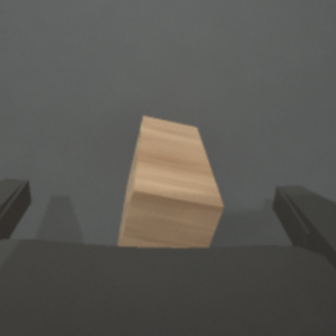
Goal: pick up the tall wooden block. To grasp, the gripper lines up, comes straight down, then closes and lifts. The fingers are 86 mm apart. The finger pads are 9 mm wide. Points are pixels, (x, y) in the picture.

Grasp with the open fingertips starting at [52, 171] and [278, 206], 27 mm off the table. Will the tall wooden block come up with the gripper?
Yes
